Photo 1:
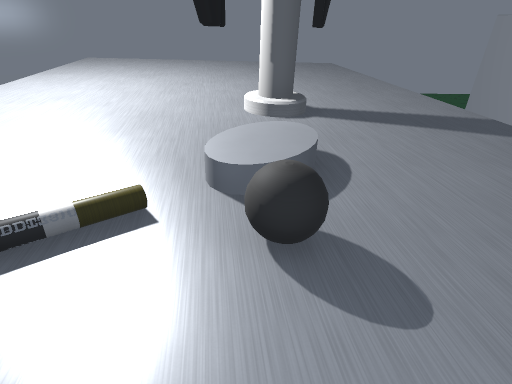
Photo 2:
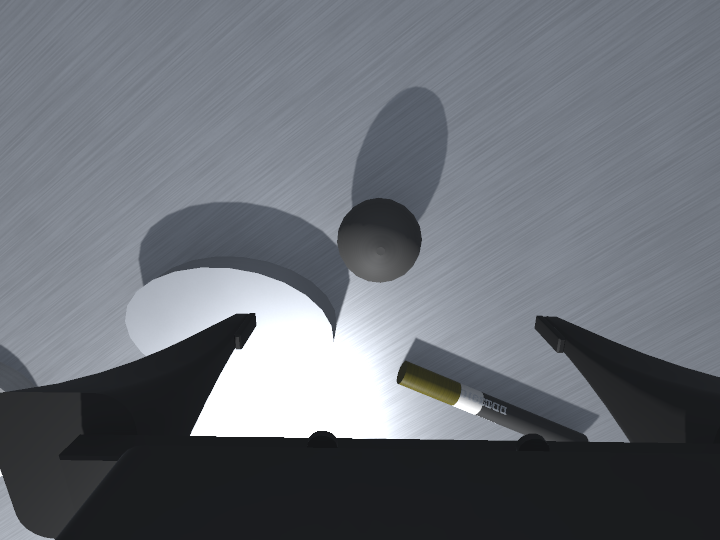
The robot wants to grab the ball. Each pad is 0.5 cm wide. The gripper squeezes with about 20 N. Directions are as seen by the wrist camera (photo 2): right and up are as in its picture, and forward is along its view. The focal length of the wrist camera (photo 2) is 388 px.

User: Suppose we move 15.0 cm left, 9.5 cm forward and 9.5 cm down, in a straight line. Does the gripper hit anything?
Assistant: No
